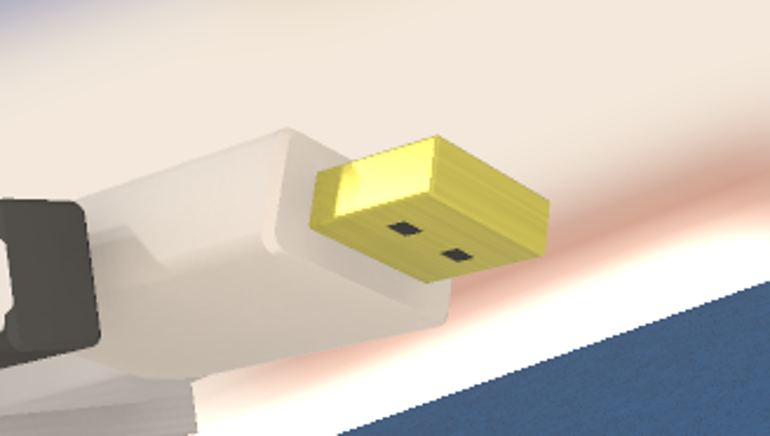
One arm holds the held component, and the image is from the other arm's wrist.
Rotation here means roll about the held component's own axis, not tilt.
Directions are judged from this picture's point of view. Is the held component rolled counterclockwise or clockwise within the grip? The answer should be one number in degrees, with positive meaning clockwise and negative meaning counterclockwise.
21
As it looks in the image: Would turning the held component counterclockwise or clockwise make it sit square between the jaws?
Counterclockwise
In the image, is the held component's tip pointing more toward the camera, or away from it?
Toward
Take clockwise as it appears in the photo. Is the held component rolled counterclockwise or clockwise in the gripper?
Clockwise
